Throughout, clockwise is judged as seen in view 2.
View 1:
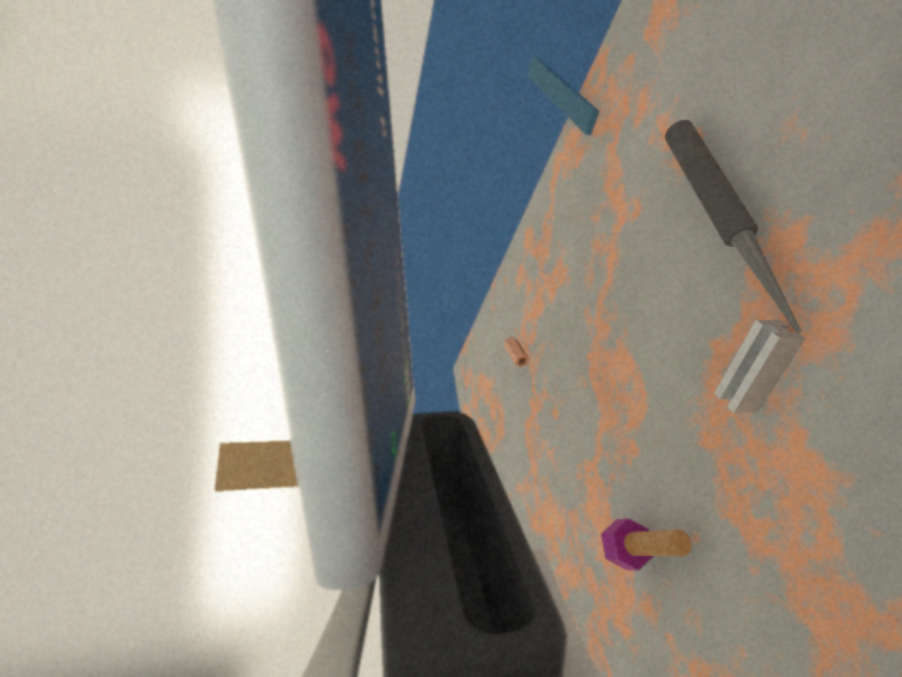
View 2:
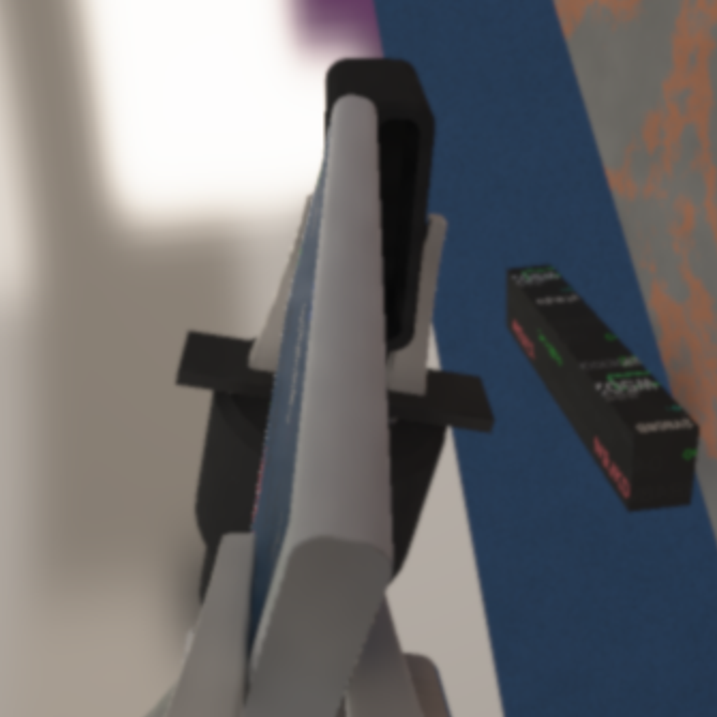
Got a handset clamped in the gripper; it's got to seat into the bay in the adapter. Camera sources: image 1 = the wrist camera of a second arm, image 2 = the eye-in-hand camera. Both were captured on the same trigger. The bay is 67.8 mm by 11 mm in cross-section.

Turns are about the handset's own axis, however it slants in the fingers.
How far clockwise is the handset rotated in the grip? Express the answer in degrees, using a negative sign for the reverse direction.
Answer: 11
